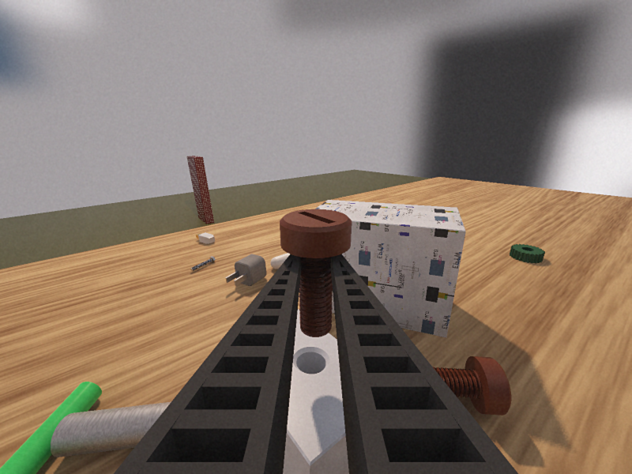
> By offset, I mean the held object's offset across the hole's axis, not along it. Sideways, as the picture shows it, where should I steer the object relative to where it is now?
Further left

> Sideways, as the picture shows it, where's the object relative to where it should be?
Too far right

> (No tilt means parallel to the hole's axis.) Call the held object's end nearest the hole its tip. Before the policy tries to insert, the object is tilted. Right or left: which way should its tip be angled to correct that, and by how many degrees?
Left, 3 degrees

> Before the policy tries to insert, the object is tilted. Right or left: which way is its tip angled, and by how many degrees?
Right, 3 degrees

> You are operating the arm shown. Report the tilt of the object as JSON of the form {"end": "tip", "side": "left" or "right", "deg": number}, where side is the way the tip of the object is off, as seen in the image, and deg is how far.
{"end": "tip", "side": "right", "deg": 3}

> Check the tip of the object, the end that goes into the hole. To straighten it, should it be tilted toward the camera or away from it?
Toward the camera

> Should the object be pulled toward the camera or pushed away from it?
pushed

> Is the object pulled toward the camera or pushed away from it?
pulled

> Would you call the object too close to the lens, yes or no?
Yes
